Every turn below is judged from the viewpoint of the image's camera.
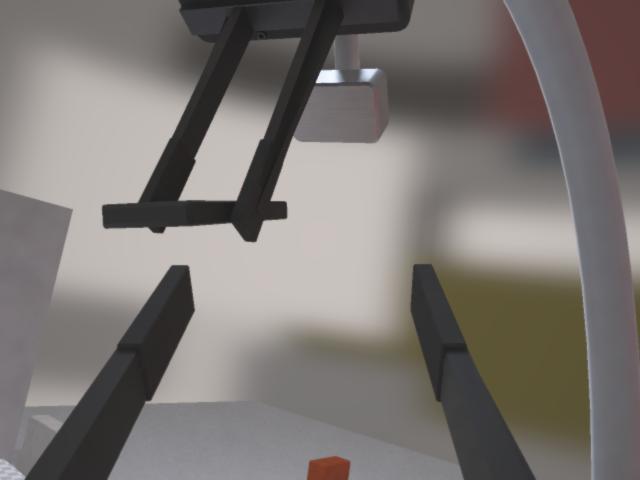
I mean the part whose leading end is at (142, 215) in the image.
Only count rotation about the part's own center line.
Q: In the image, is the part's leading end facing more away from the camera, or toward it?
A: toward

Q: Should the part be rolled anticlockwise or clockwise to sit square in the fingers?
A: clockwise
